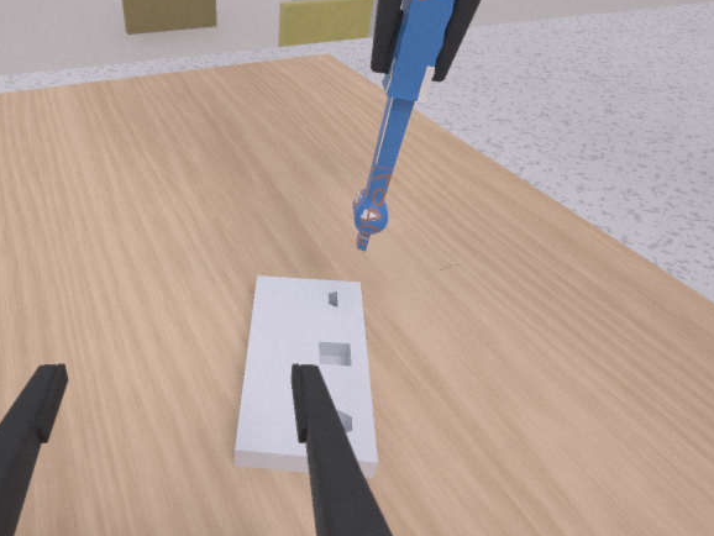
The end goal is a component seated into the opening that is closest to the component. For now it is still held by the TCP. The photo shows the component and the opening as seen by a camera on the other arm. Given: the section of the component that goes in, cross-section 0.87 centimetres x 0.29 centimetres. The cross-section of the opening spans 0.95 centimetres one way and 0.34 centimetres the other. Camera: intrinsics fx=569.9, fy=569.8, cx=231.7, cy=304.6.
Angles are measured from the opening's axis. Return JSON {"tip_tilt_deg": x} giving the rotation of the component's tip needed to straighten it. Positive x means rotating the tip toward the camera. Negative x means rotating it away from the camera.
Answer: {"tip_tilt_deg": -7}
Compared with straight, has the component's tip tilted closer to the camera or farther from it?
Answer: Closer to the camera.
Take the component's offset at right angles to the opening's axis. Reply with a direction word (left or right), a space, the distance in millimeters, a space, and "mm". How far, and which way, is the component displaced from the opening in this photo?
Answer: right 6.7 mm
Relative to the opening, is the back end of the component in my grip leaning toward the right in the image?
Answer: Yes
